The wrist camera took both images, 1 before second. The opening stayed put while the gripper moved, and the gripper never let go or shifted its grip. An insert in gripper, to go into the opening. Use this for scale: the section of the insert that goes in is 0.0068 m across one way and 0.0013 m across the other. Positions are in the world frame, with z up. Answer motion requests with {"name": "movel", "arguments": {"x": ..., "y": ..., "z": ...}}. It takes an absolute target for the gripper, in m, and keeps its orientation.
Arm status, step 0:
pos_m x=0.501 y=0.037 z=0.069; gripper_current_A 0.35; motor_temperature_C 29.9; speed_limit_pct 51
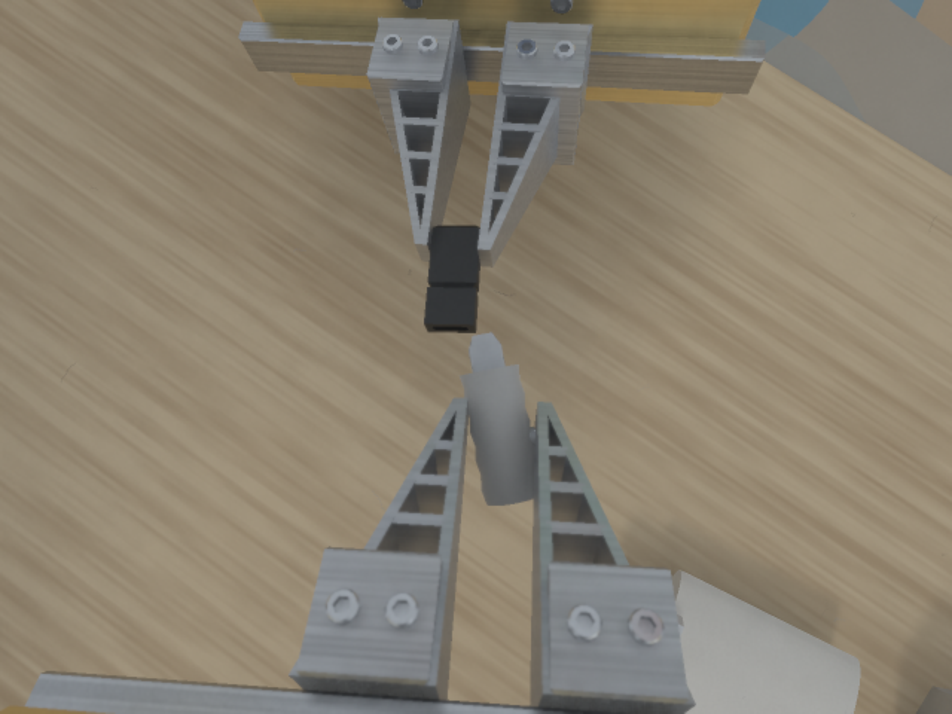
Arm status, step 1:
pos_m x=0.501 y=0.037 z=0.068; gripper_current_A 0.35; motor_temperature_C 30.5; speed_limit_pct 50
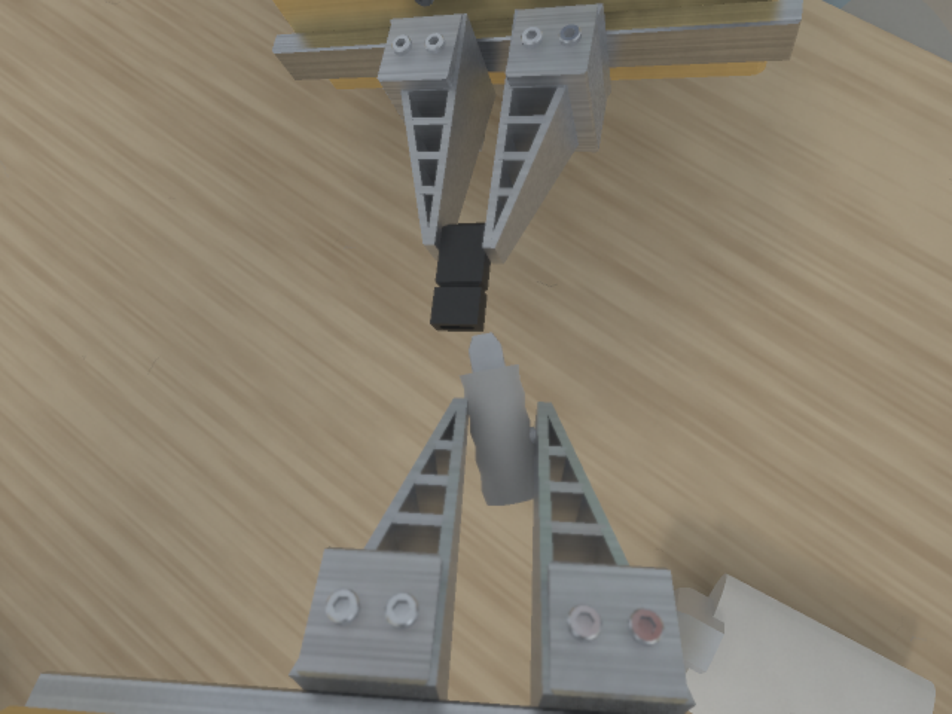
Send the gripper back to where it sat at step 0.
{"name": "movel", "arguments": {"x": 0.501, "y": 0.037, "z": 0.069}}
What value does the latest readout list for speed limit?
50%
